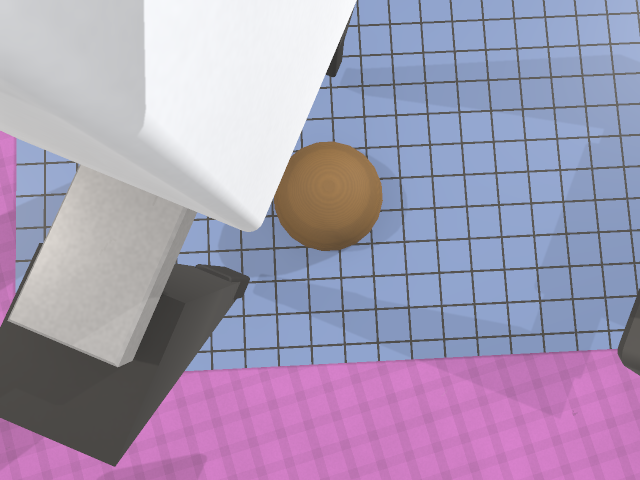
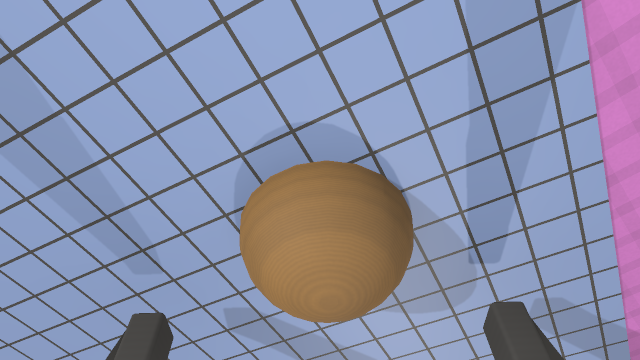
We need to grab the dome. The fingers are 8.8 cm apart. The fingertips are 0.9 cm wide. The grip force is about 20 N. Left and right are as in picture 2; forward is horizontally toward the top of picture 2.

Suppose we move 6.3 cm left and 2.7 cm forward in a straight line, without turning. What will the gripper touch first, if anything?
The dome
